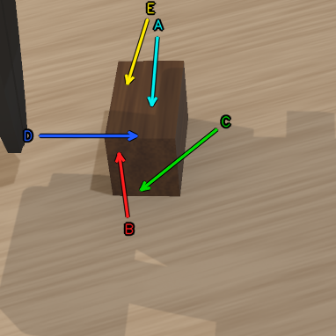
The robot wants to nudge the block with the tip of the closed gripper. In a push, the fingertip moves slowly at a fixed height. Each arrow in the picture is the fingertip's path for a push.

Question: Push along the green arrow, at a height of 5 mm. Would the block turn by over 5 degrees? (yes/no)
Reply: yes

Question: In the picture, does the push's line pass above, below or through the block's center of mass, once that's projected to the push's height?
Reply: Below it

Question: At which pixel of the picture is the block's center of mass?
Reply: (148, 127)
